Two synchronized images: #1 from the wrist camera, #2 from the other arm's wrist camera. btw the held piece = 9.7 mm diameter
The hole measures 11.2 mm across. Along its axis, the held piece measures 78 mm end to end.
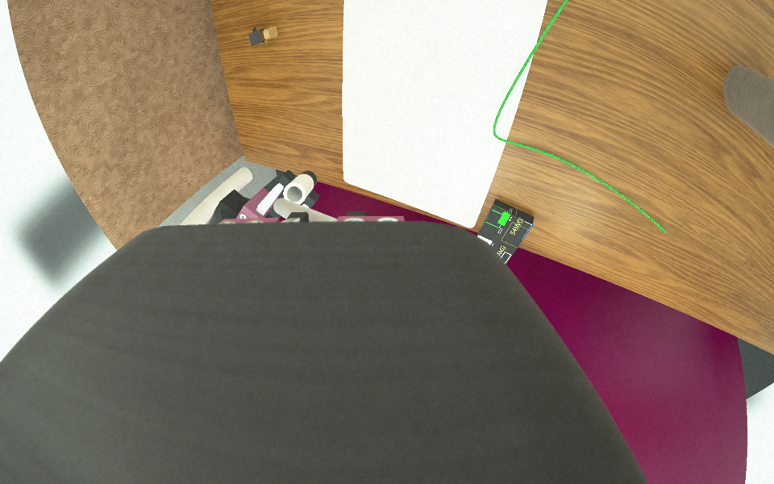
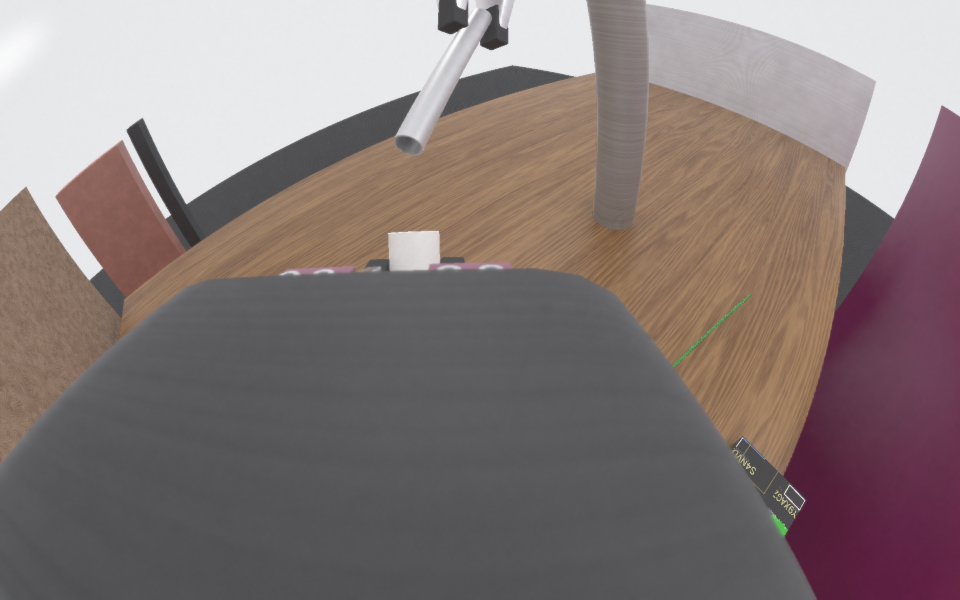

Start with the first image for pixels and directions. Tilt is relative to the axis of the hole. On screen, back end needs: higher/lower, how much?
Lower, 6°
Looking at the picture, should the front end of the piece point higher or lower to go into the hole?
higher
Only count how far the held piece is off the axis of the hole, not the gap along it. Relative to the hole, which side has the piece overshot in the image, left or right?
Left
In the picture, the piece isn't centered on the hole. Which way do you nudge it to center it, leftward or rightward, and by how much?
Rightward, 1.6 mm
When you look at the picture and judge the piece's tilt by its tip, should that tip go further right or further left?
The tip should go further right.
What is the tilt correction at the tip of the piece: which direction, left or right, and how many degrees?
Right, 31°
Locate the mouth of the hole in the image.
[294, 194]
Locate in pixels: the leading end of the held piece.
[281, 206]
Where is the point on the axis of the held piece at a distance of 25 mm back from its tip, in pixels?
[293, 212]
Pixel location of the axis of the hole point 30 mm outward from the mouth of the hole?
[282, 207]
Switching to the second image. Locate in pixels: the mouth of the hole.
[413, 232]
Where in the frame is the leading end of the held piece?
[408, 145]
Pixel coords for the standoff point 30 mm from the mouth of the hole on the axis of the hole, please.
[412, 135]
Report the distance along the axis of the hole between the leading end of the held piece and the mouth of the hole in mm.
26.6 mm
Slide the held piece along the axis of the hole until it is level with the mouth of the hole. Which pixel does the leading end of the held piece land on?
[409, 232]
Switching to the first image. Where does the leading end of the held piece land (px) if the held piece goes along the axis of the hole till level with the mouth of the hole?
[292, 194]
